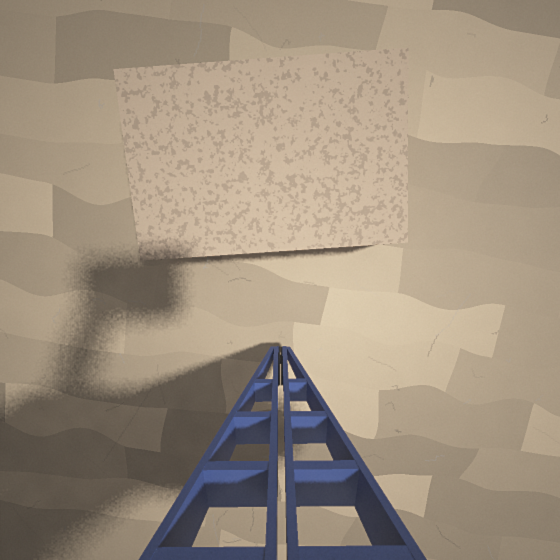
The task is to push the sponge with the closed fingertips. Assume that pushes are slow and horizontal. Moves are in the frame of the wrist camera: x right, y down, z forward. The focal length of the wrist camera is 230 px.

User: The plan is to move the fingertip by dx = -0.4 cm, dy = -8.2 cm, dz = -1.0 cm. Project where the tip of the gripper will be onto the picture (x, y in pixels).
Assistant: (271, 170)

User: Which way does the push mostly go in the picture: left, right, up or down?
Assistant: up

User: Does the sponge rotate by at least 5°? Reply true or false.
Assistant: false

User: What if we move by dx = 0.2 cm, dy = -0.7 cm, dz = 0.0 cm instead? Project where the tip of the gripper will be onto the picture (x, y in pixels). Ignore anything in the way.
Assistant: (284, 335)

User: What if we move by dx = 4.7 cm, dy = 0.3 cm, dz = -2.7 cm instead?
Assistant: (409, 381)
